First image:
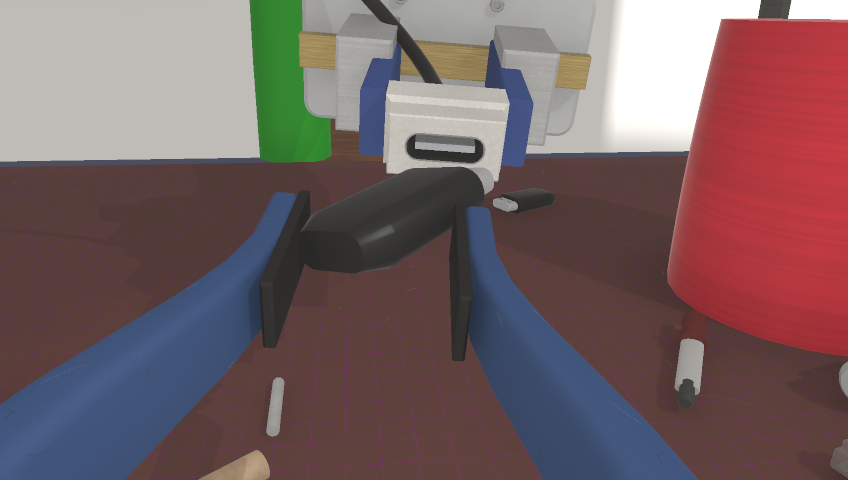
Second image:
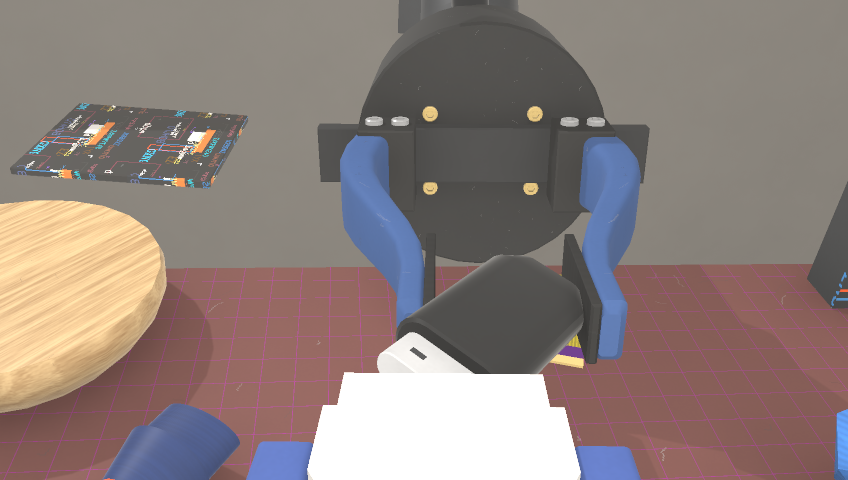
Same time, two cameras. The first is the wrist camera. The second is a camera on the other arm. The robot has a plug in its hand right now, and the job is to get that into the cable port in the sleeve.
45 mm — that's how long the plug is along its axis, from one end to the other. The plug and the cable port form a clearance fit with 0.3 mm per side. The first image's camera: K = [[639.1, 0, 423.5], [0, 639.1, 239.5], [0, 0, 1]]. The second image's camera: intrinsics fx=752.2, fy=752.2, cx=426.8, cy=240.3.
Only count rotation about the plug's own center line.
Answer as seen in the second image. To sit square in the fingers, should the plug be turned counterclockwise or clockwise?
counterclockwise
